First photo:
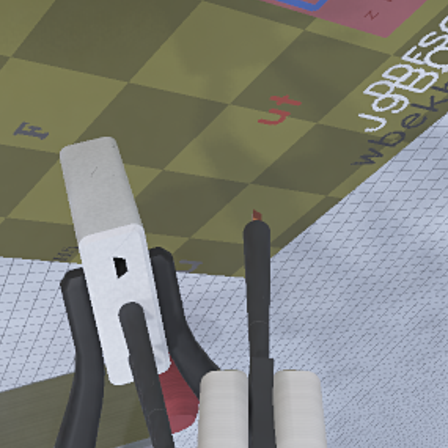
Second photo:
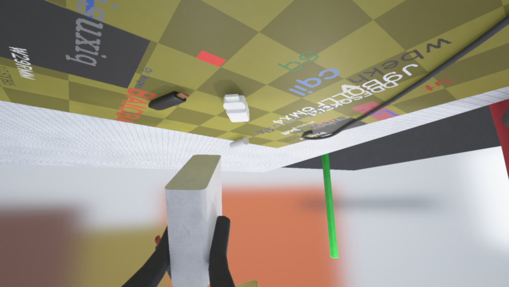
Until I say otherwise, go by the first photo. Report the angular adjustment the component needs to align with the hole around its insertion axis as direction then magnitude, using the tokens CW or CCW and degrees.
CCW 12

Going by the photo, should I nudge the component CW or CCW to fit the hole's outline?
Nudge it 12° CCW.

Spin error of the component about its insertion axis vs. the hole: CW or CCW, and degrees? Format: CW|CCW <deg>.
CW 12

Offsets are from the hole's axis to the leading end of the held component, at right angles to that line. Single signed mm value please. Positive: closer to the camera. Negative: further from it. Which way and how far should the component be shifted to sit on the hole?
-4.6

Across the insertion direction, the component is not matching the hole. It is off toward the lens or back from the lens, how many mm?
Toward the lens, 4.6 mm.

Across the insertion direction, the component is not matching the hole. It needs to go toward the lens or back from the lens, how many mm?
Back from the lens, 4.6 mm.

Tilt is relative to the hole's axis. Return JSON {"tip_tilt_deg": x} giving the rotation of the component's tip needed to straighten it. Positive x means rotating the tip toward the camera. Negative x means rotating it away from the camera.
{"tip_tilt_deg": 7}

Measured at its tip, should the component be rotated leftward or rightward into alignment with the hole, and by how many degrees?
Leftward, 14°

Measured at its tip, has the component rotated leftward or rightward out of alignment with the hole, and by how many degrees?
Rightward, 14°

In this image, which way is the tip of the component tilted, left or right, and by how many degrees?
Right, 14 degrees

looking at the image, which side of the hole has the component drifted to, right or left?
right
